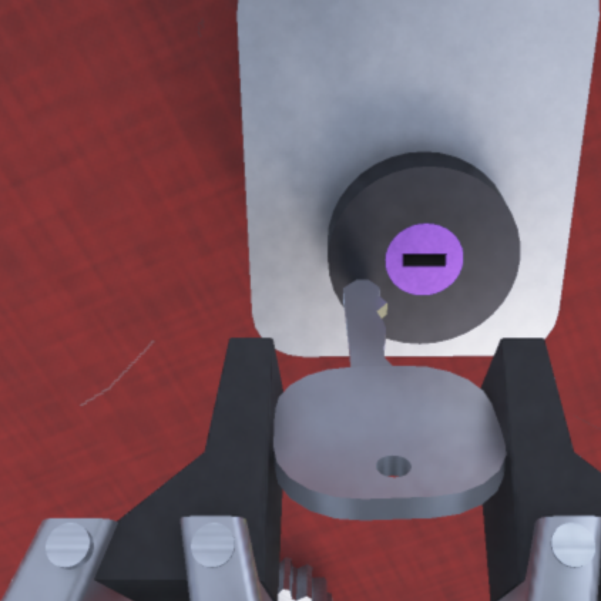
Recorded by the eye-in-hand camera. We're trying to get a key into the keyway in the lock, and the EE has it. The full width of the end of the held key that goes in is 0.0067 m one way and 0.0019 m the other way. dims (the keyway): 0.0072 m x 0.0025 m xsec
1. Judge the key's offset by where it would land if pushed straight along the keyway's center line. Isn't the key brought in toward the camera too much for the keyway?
No
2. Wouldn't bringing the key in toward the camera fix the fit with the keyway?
Yes
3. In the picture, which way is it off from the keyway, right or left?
left
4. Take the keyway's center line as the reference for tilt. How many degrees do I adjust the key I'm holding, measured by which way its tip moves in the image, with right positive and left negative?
2°
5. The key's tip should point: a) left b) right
b
